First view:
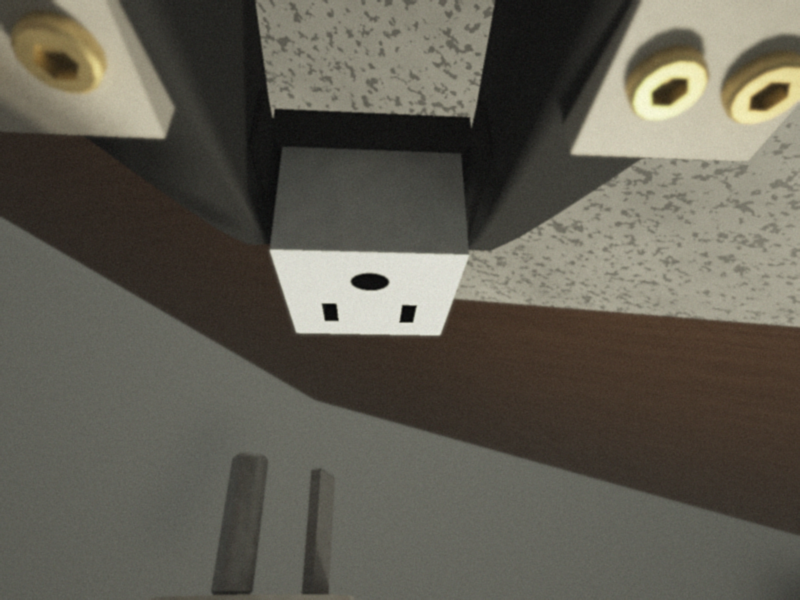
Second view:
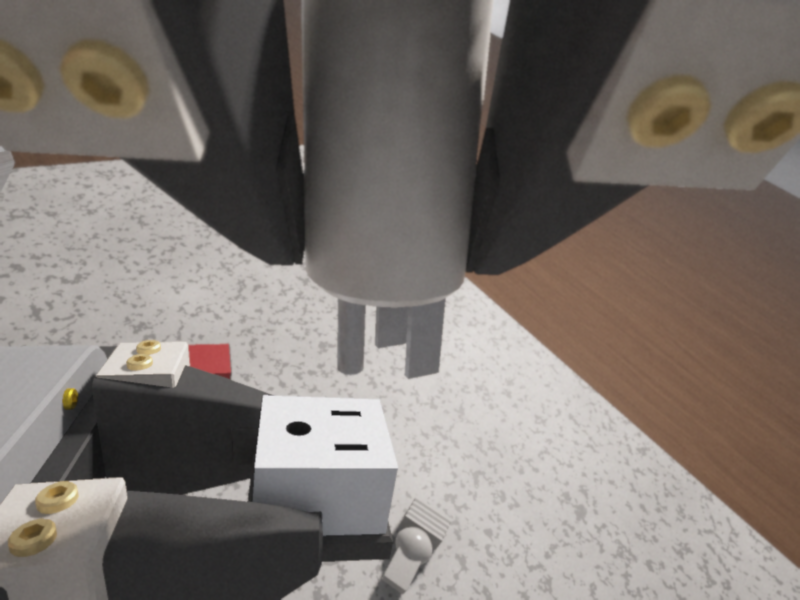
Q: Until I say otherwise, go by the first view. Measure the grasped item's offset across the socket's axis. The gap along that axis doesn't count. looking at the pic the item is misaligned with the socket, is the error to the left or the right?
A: to the left

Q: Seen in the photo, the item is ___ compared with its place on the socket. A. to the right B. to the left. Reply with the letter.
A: B

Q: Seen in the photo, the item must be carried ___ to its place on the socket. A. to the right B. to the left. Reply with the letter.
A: A

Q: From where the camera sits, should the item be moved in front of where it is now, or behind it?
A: in front

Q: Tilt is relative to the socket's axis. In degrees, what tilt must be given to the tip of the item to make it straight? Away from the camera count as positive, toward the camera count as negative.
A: -6.0°
